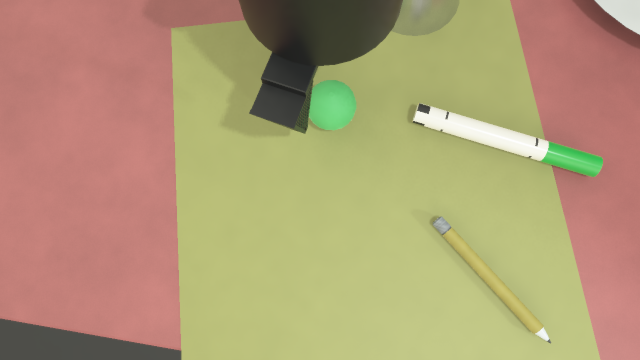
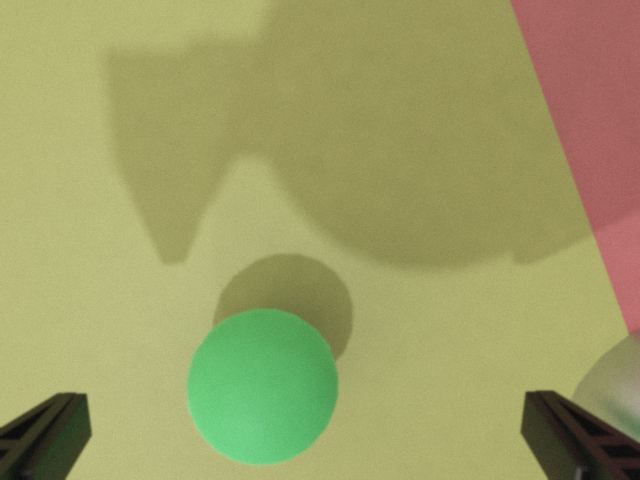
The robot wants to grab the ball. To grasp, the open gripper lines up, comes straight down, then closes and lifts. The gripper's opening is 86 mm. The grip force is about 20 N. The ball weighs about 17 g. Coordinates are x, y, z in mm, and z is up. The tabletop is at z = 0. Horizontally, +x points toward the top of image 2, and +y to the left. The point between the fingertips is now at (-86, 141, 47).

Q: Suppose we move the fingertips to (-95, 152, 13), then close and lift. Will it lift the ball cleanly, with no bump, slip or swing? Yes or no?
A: Yes
